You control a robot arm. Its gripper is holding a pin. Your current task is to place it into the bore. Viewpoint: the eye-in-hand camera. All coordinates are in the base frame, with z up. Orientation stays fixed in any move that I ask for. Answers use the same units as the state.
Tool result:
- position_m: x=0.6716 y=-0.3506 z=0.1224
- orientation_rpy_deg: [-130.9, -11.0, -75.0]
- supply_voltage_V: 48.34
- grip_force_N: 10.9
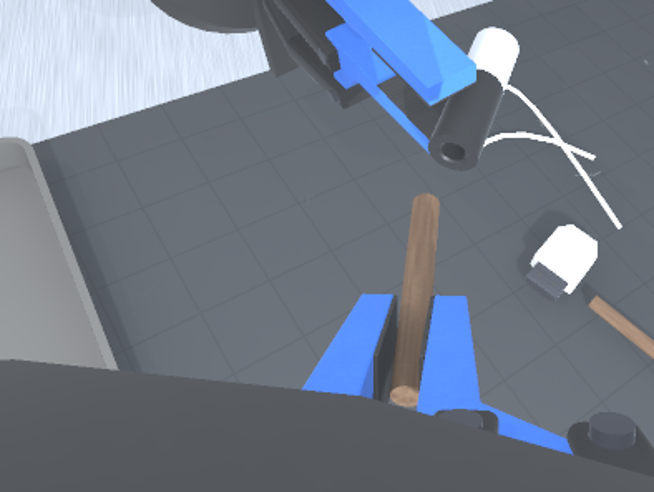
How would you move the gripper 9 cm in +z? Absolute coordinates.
x=0.6716 y=-0.3506 z=0.2124
